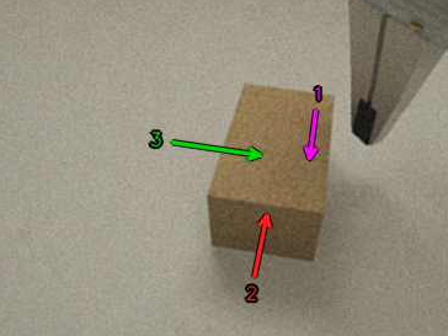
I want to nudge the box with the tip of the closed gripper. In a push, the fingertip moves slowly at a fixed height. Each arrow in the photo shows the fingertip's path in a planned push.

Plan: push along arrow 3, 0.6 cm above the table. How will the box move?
It slides, and turns clockwise by about 20° (seen from above).
